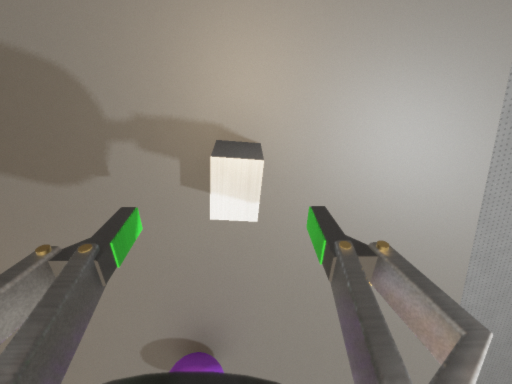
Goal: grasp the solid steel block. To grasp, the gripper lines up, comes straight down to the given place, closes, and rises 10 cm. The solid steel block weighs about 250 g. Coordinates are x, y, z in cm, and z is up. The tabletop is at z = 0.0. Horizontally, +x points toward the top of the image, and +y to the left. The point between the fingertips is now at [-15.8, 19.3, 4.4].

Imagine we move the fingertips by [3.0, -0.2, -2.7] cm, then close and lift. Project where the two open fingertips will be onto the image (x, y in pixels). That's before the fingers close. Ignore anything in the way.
[150, 145] and [305, 146]

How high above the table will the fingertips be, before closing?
1.7 cm

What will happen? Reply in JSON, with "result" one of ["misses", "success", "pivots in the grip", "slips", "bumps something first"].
{"result": "success"}
